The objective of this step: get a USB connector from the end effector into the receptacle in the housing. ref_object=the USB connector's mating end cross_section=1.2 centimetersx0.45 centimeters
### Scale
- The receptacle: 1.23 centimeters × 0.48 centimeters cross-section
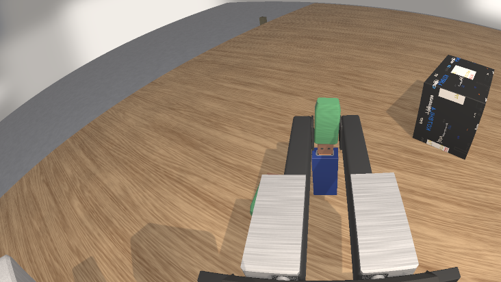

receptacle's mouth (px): (325, 152)
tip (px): (325, 152)
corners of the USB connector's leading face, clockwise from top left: (317, 150), (332, 150), (332, 154), (317, 153)
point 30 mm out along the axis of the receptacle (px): (324, 121)
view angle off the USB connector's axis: 47.9°
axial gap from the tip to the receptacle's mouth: 0 mm
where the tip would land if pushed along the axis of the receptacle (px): (325, 152)
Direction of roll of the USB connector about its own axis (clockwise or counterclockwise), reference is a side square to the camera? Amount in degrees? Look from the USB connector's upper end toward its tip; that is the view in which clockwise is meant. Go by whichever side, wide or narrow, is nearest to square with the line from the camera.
3.2° counterclockwise
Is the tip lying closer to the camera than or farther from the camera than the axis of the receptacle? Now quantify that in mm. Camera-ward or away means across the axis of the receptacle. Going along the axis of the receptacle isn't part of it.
0 mm
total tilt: 3.3°
